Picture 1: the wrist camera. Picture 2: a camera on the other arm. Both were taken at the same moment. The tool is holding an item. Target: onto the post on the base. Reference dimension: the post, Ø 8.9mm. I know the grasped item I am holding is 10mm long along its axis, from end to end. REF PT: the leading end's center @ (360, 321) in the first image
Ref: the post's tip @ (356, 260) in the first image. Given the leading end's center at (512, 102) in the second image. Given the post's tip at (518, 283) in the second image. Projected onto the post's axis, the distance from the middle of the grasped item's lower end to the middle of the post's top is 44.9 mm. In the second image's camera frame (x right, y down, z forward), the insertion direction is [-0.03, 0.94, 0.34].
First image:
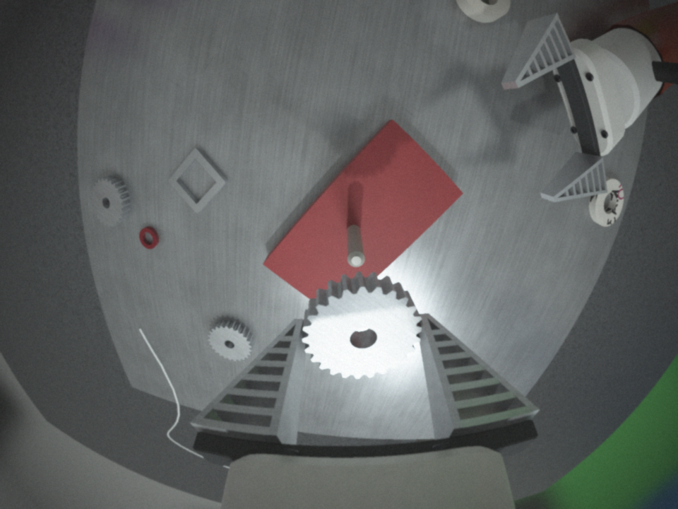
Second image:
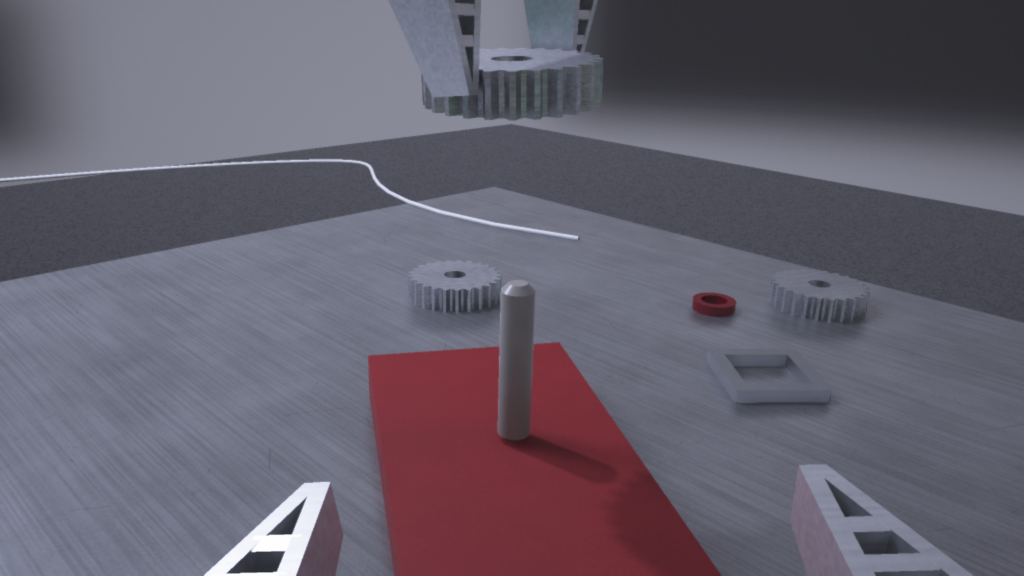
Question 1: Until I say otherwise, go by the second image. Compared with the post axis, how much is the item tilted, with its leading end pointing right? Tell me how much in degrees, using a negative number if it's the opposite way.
2
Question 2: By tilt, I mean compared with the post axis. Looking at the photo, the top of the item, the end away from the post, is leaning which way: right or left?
left
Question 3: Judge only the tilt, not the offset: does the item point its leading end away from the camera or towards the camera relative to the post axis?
away
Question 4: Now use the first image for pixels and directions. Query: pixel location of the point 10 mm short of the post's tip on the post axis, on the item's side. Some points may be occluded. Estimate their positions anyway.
(357, 270)
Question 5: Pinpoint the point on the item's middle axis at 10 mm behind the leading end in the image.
(363, 338)
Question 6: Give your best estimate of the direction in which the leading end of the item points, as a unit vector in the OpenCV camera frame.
[-0.06, -0.41, 0.91]
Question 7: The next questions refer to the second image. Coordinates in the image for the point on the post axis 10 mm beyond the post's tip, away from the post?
(519, 245)
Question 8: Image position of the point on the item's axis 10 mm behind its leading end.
(511, 59)
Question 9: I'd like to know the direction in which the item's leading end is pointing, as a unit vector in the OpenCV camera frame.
[0.01, 0.92, 0.39]
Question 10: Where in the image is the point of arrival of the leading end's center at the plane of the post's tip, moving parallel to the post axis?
(507, 280)
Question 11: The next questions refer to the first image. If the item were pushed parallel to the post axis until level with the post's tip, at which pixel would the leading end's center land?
(356, 266)
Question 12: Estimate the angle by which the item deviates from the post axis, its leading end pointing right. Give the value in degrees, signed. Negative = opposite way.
-4
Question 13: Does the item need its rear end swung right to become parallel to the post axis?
no
